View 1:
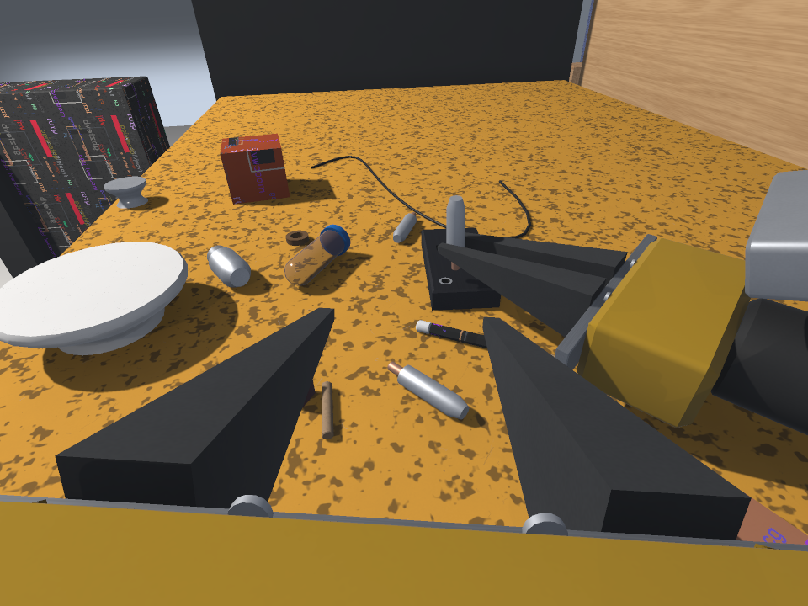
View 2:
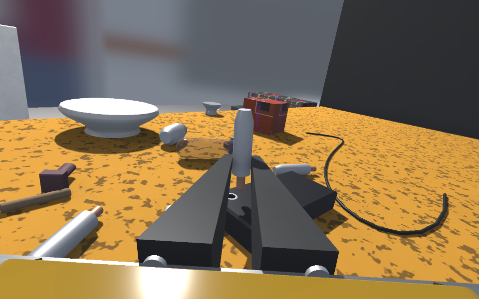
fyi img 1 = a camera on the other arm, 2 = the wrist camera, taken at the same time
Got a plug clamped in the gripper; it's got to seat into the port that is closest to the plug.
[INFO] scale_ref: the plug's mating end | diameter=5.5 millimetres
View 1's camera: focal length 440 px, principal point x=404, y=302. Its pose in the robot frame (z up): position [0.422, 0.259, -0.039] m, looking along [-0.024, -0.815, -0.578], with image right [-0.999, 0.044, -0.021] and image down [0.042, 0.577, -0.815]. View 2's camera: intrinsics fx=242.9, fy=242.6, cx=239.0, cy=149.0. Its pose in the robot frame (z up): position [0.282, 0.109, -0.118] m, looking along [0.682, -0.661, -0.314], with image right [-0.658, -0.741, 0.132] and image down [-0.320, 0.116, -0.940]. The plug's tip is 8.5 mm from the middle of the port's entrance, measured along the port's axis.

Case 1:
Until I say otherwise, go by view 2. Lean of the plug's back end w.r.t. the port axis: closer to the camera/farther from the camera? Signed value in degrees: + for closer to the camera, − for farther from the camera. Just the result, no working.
0.5
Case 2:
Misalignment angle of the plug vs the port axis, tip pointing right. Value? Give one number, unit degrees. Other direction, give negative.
4.8
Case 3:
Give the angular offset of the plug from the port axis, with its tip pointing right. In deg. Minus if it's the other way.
4.8
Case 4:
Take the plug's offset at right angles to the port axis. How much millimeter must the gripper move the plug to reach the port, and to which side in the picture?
5.3 mm to the left
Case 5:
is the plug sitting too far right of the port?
yes
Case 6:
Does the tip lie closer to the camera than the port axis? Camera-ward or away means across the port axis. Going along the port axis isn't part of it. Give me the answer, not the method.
yes
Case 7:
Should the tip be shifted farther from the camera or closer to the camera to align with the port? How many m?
0.0038 m farther
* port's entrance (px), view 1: x=445, y=281
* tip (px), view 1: x=455, y=268
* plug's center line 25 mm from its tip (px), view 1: x=455, y=236
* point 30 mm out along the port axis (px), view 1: x=447, y=241
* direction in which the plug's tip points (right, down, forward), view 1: [0.07, 0.77, 0.63]
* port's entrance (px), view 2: x=231, y=196
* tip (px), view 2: x=240, y=188
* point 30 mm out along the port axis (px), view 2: x=236, y=154
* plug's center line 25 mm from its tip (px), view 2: x=242, y=152
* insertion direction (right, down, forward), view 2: [-0.13, 0.94, 0.31]
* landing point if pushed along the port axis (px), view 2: x=238, y=200
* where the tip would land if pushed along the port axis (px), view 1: x=455, y=279
